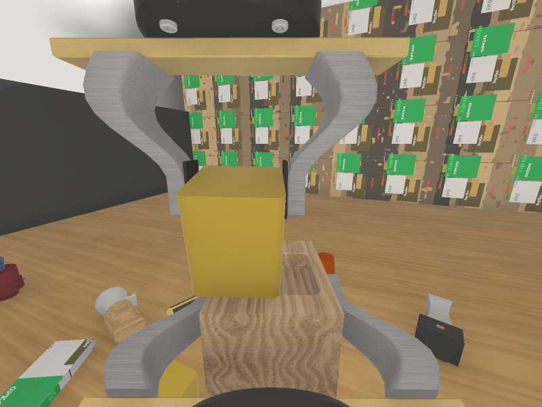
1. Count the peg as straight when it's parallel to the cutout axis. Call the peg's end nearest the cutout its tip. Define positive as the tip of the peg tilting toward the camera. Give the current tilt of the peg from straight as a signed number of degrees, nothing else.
-11.3
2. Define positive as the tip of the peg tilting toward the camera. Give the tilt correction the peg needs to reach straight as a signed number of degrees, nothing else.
11.3
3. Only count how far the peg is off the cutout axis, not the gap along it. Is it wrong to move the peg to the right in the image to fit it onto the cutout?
No
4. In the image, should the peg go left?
No
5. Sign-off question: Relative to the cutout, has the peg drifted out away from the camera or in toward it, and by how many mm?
In toward the camera, 3.2 mm
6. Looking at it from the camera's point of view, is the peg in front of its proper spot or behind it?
front
